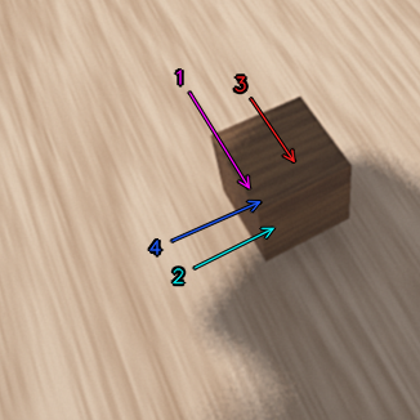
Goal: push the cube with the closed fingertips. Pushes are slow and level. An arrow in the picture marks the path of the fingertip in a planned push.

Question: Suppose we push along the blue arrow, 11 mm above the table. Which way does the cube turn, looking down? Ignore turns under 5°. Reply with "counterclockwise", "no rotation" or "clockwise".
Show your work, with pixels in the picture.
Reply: The push goes from (172, 240) to (259, 202).
In the picture, it goes mostly right.
The center of mass is at (283, 178). Projected to the push's height, it's at (284, 191).
The push's line passes through the center of mass.
Pushing right, through the center of mass, slides it with almost no turn.
Answer: no rotation
